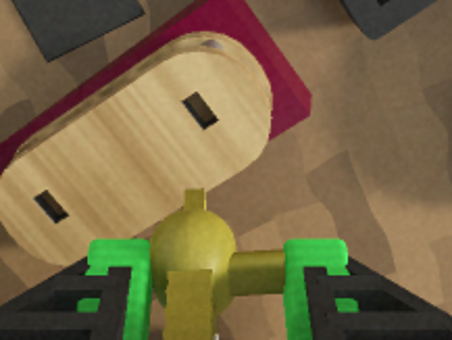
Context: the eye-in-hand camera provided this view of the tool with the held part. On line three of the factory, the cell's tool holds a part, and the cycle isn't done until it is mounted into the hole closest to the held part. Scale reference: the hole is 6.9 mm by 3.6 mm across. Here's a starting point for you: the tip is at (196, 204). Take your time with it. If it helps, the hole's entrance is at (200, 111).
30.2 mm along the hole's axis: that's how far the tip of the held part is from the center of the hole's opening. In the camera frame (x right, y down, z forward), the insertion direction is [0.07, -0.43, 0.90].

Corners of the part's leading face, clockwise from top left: (184, 188), (204, 187), (207, 221), (188, 222)
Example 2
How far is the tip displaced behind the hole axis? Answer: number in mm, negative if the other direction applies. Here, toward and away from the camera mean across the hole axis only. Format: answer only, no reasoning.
3
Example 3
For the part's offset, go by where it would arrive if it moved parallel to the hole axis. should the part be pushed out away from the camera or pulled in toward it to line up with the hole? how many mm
pulled in toward the camera, 3 mm
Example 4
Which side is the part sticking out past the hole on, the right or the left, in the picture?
right
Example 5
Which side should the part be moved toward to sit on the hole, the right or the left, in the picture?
left
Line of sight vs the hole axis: 23°
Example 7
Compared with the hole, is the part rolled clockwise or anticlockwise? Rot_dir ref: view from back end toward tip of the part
Clockwise
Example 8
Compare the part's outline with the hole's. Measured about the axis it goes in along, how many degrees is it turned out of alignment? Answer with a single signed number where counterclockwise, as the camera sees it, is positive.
-31 degrees
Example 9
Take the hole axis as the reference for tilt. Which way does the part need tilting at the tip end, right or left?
Right
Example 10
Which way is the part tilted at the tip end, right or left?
Left
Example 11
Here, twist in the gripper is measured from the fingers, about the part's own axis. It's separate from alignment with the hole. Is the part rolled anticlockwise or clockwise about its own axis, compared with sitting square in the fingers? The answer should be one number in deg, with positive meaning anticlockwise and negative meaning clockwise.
5
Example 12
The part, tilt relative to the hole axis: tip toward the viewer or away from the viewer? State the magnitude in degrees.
Toward, 4°
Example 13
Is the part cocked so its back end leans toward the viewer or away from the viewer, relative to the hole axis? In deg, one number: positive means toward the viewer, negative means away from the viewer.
-4
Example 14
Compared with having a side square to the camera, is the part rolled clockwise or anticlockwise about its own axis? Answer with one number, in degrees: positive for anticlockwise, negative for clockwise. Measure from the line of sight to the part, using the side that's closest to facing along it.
7
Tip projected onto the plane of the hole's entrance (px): (211, 128)
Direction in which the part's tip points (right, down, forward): [0.00, -0.50, 0.86]
